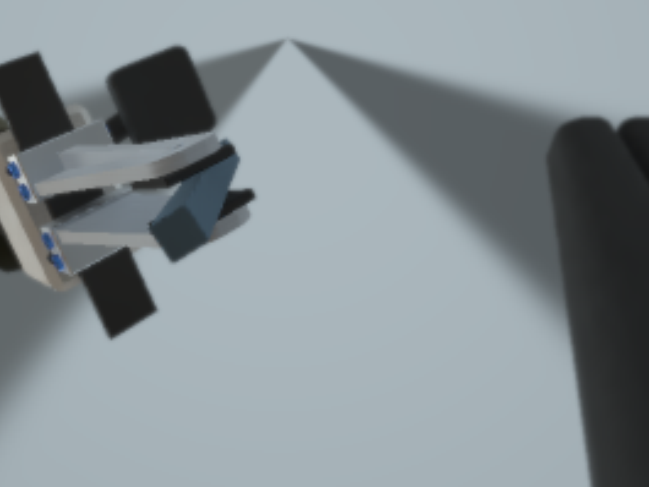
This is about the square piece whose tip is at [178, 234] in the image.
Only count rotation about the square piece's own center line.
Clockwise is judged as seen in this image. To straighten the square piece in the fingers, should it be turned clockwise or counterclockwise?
Clockwise

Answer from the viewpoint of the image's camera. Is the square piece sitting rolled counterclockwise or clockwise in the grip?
Counterclockwise

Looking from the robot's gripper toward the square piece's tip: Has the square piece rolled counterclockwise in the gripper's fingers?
No

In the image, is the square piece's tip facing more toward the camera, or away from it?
Toward
